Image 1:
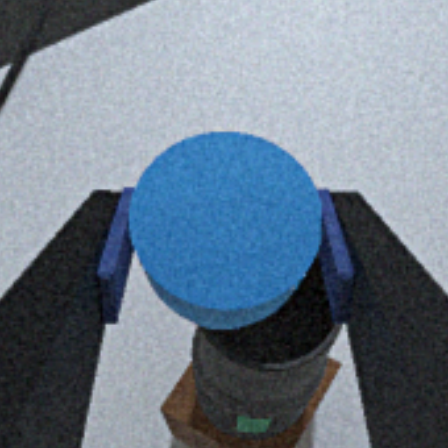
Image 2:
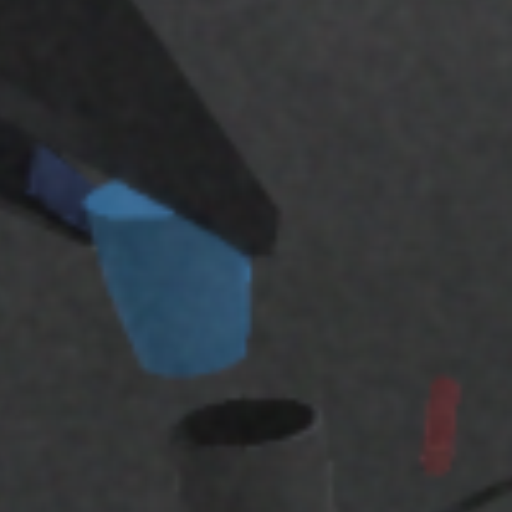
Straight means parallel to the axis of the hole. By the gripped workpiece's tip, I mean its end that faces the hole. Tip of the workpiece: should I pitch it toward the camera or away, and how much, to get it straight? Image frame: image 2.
Toward, 3.7°
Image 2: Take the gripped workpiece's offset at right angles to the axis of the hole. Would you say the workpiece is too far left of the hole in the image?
Yes
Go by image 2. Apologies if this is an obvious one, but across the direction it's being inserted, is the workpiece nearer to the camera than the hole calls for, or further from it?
further
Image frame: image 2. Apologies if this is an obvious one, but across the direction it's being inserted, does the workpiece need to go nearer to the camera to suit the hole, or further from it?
nearer
